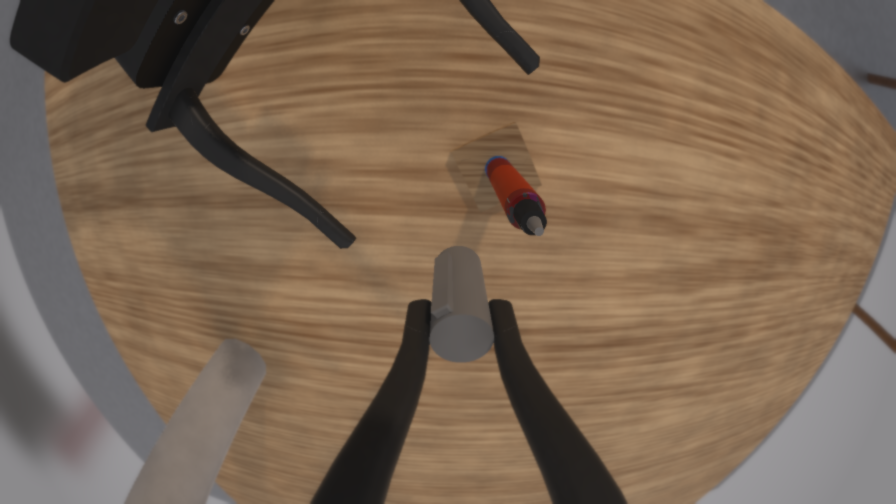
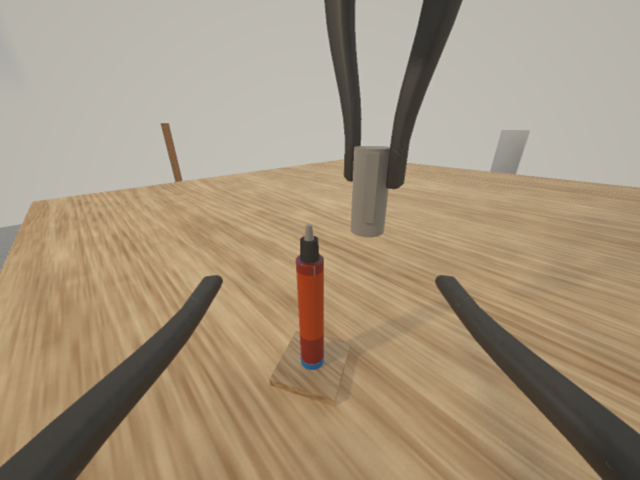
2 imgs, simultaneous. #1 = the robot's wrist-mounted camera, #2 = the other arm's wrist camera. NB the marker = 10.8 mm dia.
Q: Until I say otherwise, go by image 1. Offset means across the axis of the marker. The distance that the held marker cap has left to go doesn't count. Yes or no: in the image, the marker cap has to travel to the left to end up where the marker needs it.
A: No
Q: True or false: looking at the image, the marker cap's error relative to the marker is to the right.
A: False
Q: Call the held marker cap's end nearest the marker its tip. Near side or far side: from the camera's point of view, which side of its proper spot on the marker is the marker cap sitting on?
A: Far side
